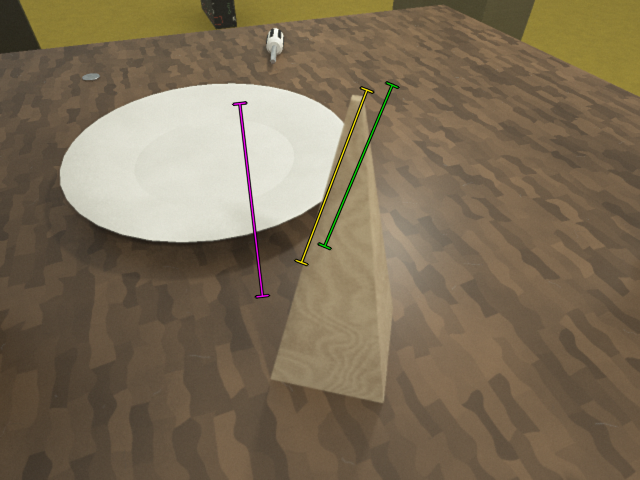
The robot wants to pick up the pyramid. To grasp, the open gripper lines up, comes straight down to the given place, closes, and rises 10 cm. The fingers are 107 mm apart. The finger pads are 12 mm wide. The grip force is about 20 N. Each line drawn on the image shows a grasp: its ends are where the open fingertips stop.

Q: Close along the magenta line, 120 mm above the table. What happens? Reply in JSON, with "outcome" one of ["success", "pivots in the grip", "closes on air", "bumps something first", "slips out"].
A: {"outcome": "closes on air"}
